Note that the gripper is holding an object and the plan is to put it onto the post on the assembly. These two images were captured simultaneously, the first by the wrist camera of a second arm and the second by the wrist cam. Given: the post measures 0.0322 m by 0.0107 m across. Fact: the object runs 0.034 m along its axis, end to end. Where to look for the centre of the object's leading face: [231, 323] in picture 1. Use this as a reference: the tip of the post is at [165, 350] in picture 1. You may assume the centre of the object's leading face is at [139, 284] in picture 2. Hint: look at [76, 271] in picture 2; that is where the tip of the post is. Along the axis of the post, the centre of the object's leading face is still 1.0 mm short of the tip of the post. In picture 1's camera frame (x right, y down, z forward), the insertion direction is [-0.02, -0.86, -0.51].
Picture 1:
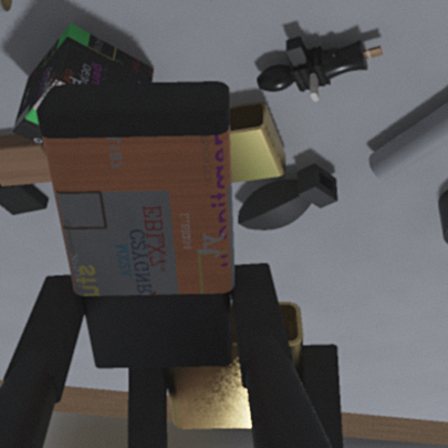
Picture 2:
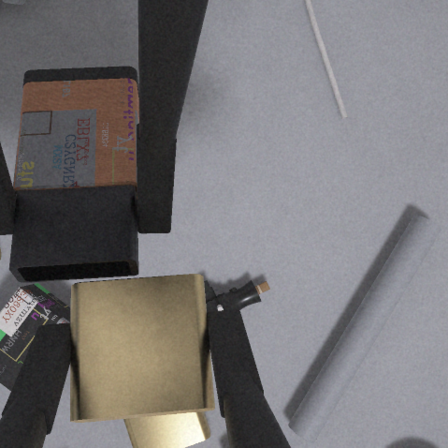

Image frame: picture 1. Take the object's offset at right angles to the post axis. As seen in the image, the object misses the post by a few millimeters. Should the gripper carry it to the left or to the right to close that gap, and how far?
To the left, 17 mm

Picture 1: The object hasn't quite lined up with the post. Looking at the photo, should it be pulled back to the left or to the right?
It should be pulled back to the left.
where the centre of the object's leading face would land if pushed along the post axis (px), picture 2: [138, 281]
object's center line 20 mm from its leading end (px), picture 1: [234, 373]
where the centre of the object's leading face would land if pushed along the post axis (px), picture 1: [231, 320]
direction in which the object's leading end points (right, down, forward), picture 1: [-0.03, -0.80, -0.60]

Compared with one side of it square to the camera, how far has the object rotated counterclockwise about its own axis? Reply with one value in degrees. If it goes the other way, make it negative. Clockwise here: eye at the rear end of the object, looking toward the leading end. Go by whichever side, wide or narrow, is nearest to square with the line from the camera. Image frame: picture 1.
4
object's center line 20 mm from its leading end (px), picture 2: [142, 357]

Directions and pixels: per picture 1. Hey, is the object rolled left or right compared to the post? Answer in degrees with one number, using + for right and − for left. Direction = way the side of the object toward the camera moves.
0
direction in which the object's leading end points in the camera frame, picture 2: [-0.09, -0.92, 0.37]

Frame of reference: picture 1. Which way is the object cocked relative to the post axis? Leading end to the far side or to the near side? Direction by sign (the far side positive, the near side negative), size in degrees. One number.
-6

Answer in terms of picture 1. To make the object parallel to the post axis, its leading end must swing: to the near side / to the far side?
far side
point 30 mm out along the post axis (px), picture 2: [71, 388]

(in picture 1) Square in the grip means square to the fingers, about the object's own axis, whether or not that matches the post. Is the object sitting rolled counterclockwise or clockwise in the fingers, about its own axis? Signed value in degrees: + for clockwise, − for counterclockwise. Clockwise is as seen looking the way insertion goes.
0

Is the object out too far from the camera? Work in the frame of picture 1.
Yes

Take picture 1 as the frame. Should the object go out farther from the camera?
No
